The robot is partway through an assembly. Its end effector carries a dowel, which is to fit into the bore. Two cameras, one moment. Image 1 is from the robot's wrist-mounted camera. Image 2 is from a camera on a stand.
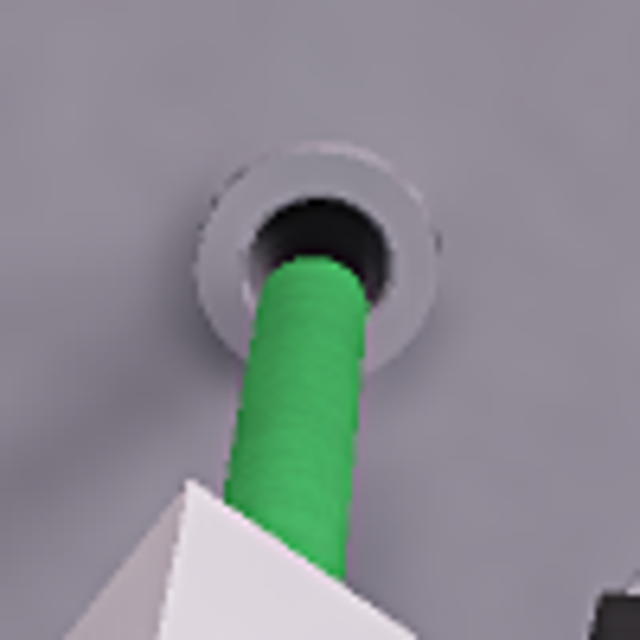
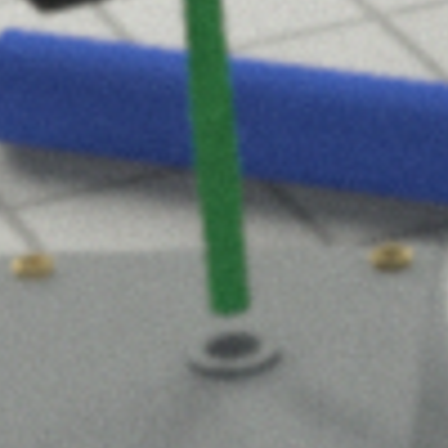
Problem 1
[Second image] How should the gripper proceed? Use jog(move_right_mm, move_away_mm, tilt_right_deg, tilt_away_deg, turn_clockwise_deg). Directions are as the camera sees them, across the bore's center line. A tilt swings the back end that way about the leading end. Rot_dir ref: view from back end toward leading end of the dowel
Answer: jog(-0.1, 0.2, 0, 0, 0)
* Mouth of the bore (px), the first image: [316, 269]
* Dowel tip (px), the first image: [312, 310]
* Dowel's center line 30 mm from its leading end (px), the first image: [273, 600]
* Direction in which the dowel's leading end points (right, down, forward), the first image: [0.12, -0.47, 0.87]
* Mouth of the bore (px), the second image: [232, 345]
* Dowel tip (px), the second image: [230, 307]
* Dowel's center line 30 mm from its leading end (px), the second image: [207, 55]
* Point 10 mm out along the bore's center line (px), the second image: [225, 263]
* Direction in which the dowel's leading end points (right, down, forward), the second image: [0.08, 0.94, 0.33]
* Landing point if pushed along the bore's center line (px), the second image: [233, 346]
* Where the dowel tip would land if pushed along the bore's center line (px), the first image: [316, 274]
